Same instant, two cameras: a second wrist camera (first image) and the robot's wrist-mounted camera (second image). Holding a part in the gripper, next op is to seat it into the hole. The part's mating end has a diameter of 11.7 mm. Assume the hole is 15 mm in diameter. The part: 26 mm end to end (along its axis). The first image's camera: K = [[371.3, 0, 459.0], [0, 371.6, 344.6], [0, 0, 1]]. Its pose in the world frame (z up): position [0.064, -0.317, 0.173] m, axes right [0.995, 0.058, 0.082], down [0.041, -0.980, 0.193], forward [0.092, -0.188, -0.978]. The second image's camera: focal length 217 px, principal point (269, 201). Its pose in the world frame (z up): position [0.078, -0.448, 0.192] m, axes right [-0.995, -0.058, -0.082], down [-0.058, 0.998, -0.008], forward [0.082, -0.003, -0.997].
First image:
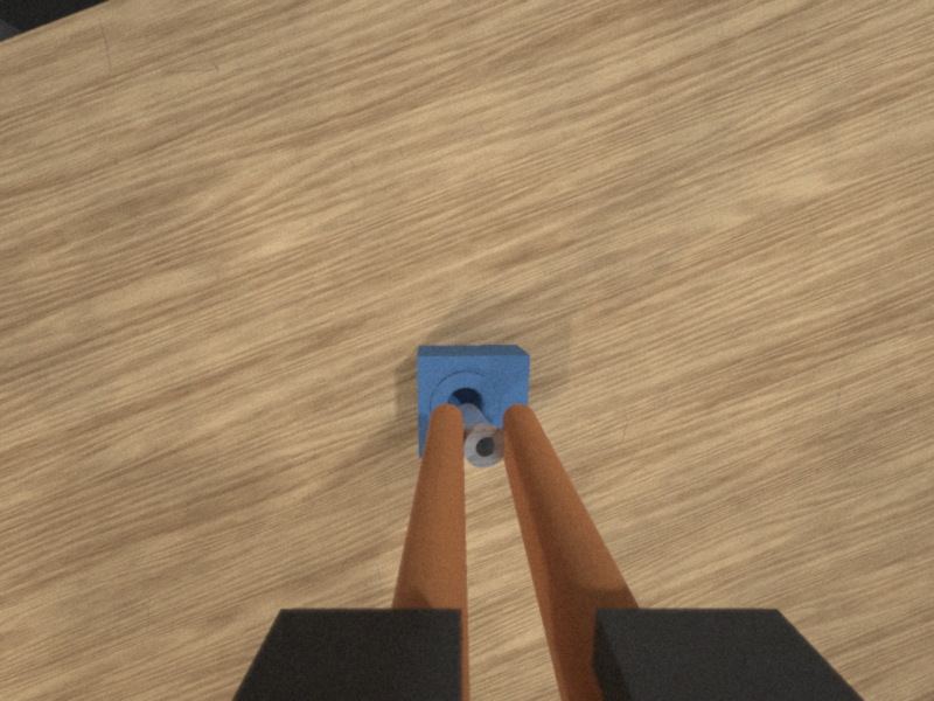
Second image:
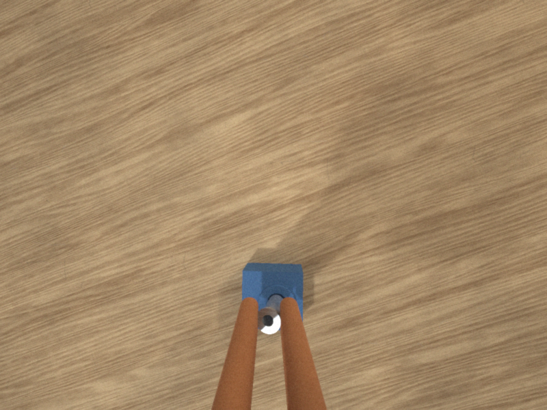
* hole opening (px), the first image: (465, 405)
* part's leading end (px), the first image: (466, 417)
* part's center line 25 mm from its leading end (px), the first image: (484, 445)
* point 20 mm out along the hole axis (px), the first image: (470, 424)
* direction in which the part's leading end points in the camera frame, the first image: [-0.24, -0.20, 0.95]
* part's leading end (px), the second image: (276, 302)
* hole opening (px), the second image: (276, 304)
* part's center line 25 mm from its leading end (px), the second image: (268, 319)
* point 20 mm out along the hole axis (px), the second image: (275, 318)
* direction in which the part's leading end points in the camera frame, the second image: [0.24, 0.02, 0.97]
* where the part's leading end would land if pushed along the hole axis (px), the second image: (276, 300)
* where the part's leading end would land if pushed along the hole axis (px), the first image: (465, 412)
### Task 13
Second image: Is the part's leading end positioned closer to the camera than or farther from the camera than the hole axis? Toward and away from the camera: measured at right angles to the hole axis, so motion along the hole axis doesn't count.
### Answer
closer
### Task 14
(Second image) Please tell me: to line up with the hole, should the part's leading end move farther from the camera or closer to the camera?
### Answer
farther
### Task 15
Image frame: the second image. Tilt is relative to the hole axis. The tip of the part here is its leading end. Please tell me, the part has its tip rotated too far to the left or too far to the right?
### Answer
Too far to the right.
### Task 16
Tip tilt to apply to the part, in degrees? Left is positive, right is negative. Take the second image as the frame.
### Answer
+9°
